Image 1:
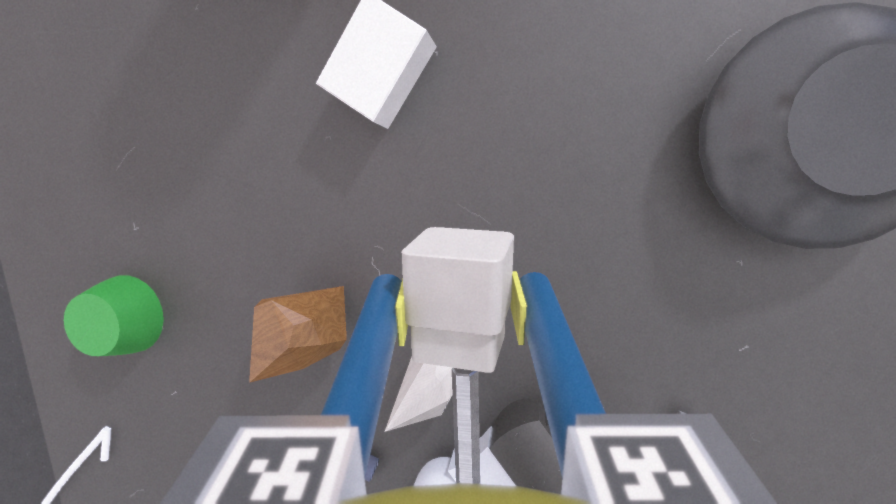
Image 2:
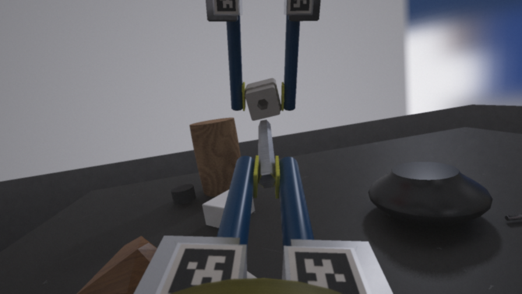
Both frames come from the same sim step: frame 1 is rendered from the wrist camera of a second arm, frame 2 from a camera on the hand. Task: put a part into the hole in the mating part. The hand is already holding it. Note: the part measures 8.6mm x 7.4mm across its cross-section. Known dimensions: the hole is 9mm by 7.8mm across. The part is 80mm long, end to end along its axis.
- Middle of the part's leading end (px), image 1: [464, 368]
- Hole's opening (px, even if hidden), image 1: [460, 346]
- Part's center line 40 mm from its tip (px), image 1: [467, 470]
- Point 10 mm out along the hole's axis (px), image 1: [460, 377]
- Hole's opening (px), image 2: [262, 104]
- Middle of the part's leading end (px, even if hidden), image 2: [264, 124]
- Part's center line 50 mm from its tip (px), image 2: [265, 153]
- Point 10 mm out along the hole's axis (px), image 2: [262, 108]
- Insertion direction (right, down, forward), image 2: [0.02, -0.41, 0.91]
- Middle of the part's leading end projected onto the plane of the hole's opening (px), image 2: [264, 118]
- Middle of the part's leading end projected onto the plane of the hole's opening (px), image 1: [464, 328]
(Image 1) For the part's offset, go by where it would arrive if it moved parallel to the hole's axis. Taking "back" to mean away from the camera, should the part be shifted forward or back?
forward
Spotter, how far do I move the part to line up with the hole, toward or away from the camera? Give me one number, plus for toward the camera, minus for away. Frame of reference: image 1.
+11 mm
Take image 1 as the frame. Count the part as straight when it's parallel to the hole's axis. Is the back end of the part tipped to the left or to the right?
right
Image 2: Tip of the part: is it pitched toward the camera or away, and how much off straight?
Away, 2°
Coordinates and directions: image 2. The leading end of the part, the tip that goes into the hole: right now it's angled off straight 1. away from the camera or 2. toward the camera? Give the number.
1
